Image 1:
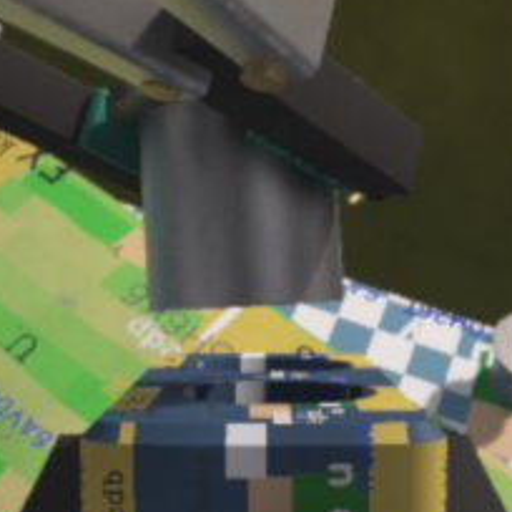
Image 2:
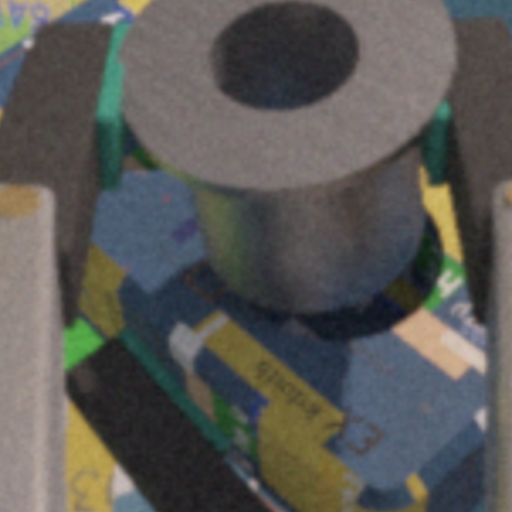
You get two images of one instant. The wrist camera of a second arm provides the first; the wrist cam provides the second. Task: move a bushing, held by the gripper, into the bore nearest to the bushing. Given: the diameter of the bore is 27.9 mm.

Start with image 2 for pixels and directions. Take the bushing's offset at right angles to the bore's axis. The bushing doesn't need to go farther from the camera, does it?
Yes, it does.

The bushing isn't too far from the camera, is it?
No, it isn't.

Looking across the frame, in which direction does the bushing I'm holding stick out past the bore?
To the left.

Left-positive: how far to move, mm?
-3.0 mm

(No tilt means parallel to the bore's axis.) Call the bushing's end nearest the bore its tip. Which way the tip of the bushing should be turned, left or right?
It should be turned to the left.

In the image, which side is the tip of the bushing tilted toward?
Right
